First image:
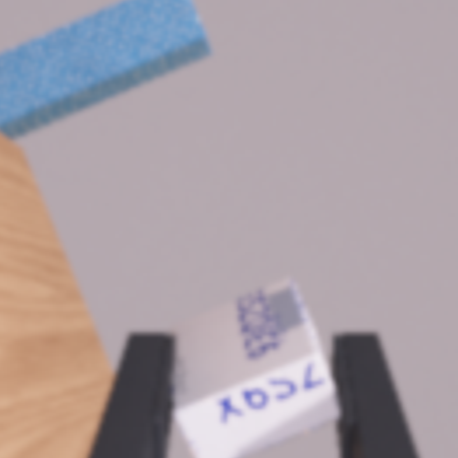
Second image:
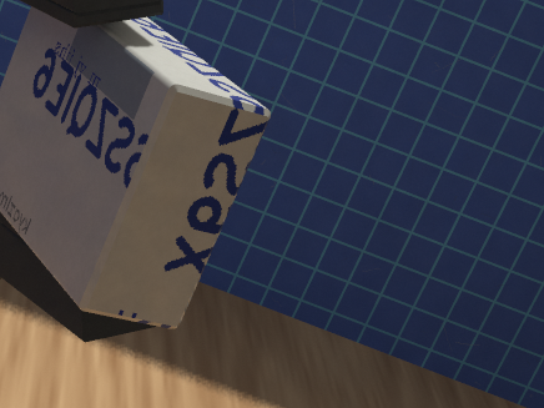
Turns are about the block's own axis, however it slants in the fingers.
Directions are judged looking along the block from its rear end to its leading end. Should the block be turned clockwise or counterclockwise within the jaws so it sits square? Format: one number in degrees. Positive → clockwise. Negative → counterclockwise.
22
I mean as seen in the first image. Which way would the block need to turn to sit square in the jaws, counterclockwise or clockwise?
Clockwise
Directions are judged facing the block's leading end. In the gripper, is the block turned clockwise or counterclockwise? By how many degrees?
Clockwise, 22°
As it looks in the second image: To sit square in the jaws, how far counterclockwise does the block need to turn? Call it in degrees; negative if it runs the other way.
22
